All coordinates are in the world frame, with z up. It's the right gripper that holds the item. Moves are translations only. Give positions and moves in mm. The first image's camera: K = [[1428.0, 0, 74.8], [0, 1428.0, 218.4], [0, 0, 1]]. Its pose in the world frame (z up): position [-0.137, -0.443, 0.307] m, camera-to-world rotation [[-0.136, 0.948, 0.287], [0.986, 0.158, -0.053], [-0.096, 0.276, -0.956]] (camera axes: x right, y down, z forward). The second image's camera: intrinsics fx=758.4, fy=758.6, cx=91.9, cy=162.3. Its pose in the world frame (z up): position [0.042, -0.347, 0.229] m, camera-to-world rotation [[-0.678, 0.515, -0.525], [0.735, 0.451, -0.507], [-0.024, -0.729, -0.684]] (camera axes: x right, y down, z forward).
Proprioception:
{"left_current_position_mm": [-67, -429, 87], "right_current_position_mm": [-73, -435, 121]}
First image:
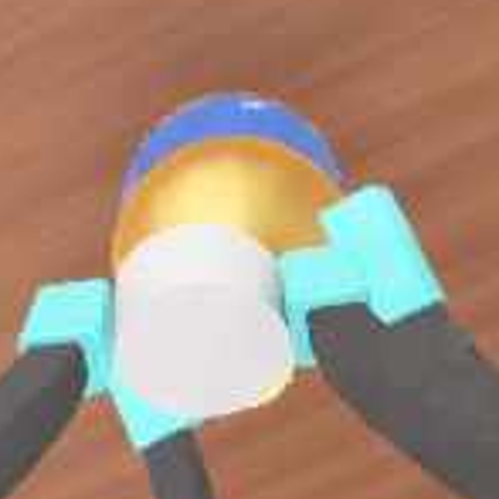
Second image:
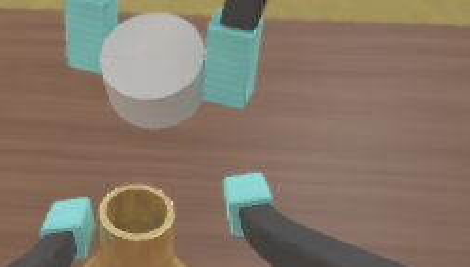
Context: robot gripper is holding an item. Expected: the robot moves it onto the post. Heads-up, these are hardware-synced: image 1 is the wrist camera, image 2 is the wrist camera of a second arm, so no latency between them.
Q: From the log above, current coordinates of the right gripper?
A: [-73, -435, 121]
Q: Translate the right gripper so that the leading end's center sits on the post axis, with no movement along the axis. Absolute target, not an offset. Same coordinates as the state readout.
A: [-56, -426, 121]
